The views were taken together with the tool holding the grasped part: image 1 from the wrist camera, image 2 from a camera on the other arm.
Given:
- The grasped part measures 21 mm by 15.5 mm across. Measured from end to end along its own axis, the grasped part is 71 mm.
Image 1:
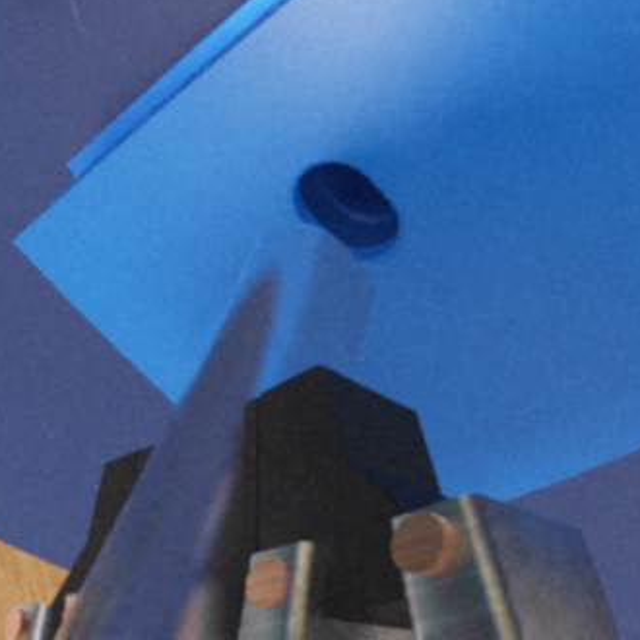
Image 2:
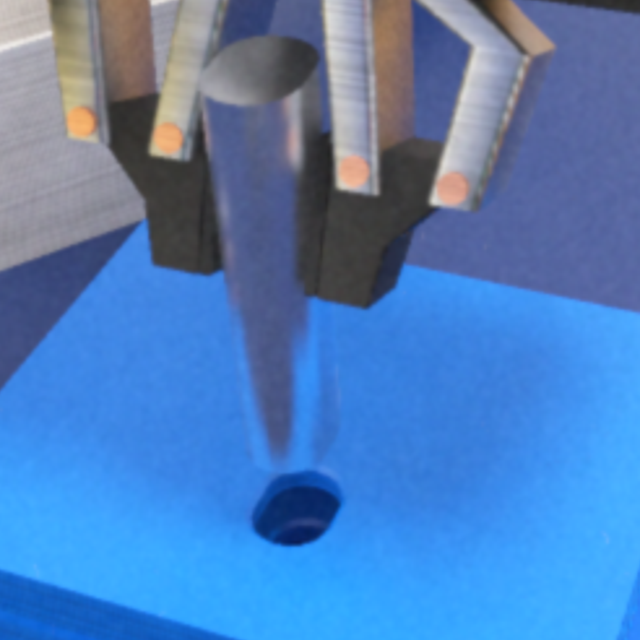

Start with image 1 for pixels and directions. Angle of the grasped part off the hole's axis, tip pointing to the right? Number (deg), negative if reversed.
-1
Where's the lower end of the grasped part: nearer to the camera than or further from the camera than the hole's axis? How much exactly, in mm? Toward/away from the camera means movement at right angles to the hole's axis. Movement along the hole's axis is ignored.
nearer, 0.1 mm
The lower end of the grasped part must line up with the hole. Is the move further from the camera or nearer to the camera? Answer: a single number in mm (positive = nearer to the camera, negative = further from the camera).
-0.1
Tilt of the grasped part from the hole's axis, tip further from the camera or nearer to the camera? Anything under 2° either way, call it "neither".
neither
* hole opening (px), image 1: (344,216)
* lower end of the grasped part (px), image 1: (314,278)
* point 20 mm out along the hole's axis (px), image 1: (320,283)
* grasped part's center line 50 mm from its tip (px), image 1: (213,548)
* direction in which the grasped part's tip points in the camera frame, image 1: [0.28, -0.46, 0.84]
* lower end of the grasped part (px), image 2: (293,434)
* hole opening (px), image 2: (297,503)
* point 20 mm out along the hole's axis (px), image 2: (292,427)
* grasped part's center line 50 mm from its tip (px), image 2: (271,196)
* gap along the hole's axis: 19.4 mm
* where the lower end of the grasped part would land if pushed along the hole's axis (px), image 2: (298,508)
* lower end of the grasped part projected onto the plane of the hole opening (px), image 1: (338,213)
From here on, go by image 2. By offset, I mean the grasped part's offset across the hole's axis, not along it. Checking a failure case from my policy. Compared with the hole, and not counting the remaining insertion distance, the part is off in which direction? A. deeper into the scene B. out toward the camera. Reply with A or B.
B
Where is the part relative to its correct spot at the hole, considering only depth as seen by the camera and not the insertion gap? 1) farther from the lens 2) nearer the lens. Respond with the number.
2
